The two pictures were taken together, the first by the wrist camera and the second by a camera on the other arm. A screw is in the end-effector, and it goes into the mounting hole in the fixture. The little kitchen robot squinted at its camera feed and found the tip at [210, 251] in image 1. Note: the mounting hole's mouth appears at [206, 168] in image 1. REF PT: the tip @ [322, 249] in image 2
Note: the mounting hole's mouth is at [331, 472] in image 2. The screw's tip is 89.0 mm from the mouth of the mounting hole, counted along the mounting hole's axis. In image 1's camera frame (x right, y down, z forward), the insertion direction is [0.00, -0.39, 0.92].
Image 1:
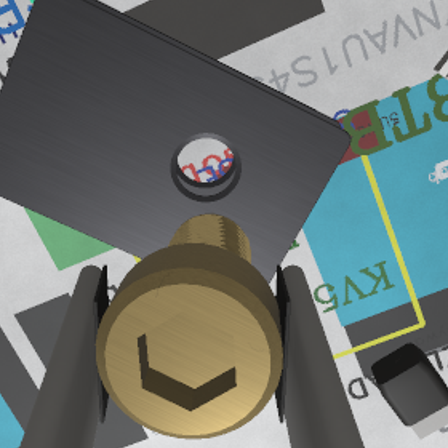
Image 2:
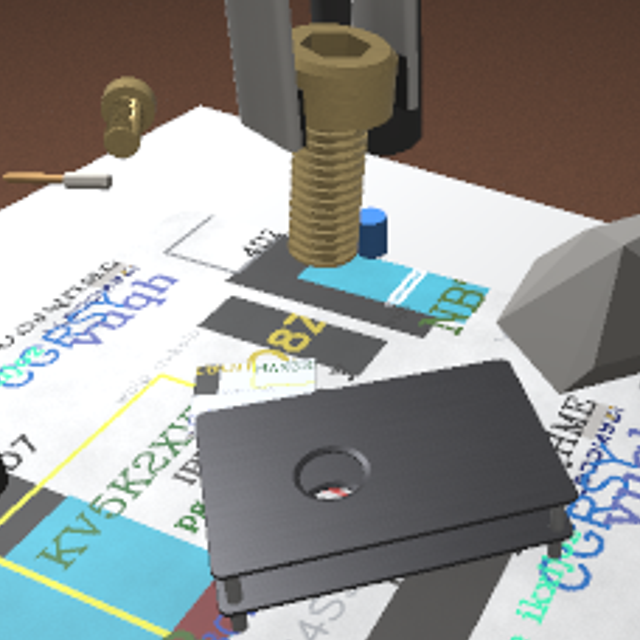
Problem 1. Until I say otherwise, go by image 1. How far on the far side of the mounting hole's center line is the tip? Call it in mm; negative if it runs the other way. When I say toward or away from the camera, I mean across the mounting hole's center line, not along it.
-4
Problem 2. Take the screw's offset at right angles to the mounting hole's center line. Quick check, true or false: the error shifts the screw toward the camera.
True
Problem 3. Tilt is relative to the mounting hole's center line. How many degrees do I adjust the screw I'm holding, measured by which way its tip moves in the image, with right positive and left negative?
-5°
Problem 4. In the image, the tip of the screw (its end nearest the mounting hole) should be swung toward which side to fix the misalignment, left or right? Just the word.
left
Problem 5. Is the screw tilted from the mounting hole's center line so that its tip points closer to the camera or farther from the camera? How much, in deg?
5° farther
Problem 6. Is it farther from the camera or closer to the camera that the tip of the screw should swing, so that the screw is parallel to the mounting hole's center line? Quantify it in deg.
5° closer
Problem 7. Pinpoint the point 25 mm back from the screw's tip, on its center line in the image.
[202, 287]
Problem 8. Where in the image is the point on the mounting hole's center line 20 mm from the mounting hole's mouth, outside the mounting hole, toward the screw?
[207, 184]
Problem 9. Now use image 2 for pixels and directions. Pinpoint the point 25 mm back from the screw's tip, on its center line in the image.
[327, 170]
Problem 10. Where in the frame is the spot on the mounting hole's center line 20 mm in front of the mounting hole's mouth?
[327, 427]
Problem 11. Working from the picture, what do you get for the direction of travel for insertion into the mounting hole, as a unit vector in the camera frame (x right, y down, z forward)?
[-0.01, 0.82, 0.57]
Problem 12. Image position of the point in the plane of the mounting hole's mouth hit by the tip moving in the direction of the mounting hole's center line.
[341, 478]
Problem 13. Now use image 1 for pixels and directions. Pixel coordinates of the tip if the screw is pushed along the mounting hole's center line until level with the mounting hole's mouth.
[203, 156]
